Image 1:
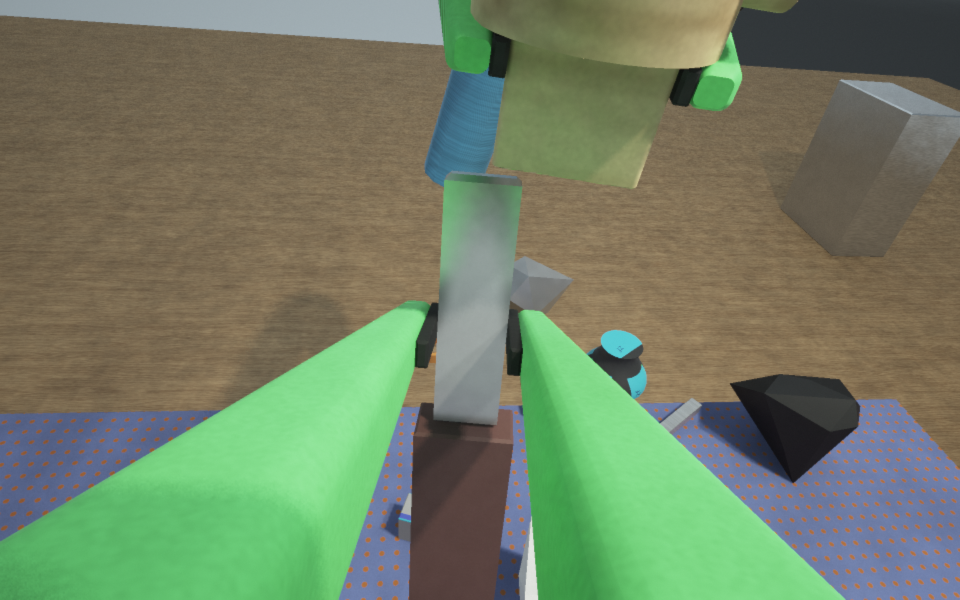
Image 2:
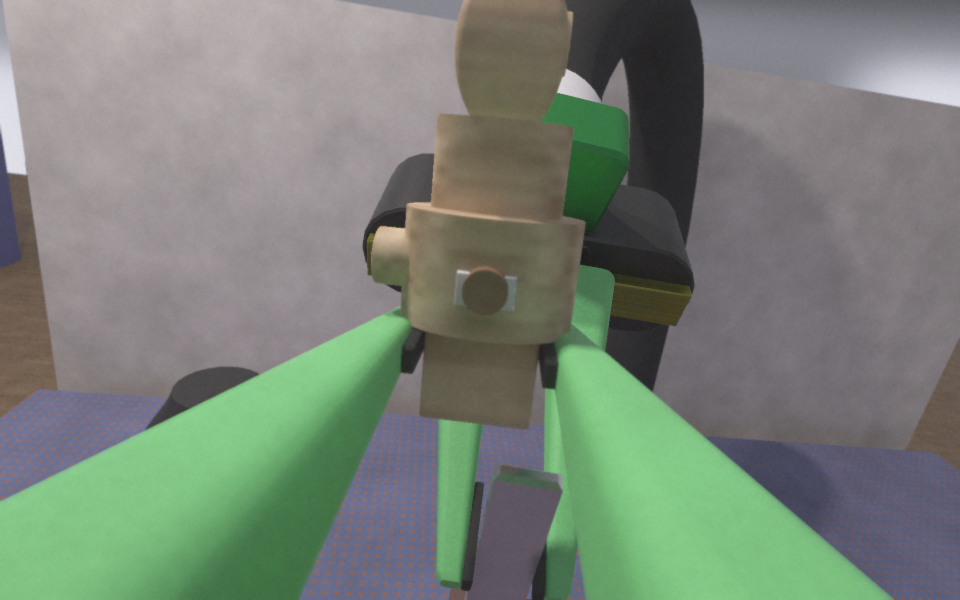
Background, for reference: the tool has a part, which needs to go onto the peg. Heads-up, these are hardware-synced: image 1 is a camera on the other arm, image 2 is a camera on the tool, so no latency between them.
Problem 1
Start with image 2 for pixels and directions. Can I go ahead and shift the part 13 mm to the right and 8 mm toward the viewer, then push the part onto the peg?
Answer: No. Swing the part's back end 6° to the right and 17° toward the viewer, pivoting on its leading end. Then make that move, and guide it straight on.
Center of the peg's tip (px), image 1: [484, 174]
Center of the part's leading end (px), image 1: [563, 159]
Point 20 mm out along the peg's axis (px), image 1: [494, 46]
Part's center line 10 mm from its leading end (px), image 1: [579, 94]
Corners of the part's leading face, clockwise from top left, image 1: [496, 130], [627, 151], [636, 190], [491, 167]
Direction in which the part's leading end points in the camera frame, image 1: [-0.13, 0.73, 0.67]
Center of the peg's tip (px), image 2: [529, 473]
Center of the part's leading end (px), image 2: [476, 409]
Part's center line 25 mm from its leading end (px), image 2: [488, 289]
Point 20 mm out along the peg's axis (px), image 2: [551, 397]
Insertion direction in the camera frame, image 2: [-0.14, 0.84, 0.53]
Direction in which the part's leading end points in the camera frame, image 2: [-0.10, 0.96, 0.25]
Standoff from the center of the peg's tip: 5 mm
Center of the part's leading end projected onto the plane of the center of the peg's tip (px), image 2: [472, 428]
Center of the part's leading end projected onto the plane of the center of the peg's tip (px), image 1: [558, 193]
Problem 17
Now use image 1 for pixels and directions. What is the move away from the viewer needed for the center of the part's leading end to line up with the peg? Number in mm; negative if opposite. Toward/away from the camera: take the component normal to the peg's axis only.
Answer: 8
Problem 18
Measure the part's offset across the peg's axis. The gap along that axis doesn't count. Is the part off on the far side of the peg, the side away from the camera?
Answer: No
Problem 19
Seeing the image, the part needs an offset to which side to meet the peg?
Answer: The left
